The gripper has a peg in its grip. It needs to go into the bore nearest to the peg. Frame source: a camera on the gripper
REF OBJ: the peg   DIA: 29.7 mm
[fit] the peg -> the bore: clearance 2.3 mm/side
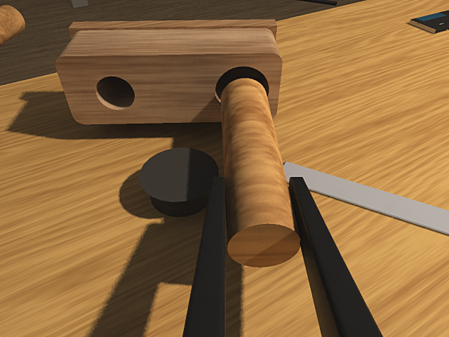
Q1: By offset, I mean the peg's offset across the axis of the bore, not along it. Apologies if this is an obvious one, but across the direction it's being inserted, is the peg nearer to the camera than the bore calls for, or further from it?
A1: further

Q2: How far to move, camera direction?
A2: 4.7 mm toward the camera.

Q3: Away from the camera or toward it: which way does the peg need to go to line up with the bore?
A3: toward
